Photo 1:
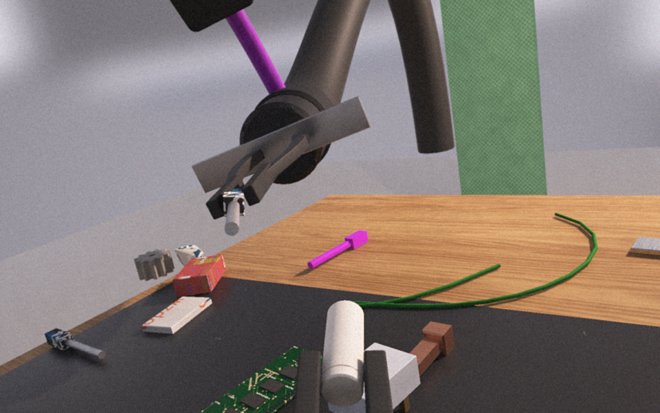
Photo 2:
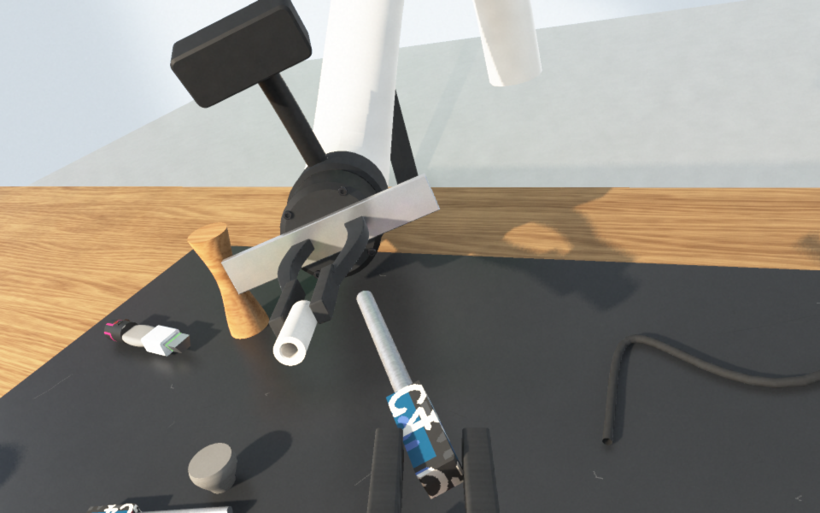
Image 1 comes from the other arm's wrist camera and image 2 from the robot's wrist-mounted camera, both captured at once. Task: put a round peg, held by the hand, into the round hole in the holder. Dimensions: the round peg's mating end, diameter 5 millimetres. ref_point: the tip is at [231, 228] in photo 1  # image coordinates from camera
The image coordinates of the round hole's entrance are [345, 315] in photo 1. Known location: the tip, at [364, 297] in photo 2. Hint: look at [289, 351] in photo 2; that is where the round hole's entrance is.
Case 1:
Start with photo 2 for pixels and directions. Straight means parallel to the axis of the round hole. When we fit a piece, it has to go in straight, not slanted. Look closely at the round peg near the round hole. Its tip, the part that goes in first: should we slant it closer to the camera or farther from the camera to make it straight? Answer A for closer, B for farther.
B

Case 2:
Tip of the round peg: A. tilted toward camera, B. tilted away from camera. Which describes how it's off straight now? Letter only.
A

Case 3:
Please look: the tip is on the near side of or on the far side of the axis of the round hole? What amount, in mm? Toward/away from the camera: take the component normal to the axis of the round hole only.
Near side, 40.8 mm

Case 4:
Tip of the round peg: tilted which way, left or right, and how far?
20° to the left

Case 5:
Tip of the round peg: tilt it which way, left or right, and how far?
20° to the right

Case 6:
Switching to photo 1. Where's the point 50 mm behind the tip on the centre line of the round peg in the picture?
[234, 205]

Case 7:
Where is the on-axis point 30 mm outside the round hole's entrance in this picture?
[348, 265]

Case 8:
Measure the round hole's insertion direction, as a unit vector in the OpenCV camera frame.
[-0.06, 0.43, -0.90]

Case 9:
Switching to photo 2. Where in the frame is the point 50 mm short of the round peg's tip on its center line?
[411, 406]

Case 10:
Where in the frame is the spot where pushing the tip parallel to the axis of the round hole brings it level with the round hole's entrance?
[371, 268]

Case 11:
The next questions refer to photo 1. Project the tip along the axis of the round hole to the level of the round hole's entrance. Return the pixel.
[213, 266]
